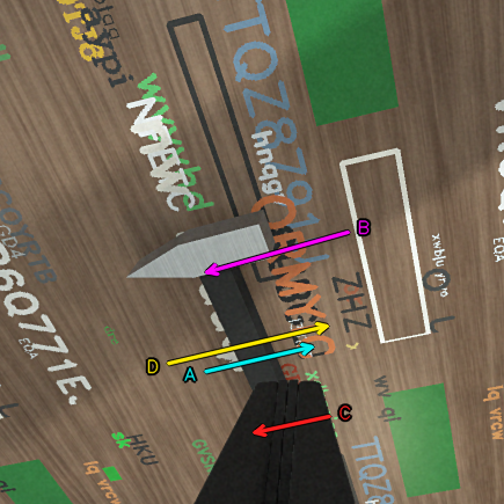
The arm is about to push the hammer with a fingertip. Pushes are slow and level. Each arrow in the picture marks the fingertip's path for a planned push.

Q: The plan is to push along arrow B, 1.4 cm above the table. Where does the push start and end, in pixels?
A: From [348, 232] to [207, 272]

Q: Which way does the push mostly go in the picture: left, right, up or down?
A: left

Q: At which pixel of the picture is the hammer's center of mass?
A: [219, 263]

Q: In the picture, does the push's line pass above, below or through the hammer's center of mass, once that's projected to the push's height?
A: Through it

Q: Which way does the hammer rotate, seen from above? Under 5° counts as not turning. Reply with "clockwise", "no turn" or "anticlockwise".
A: no turn
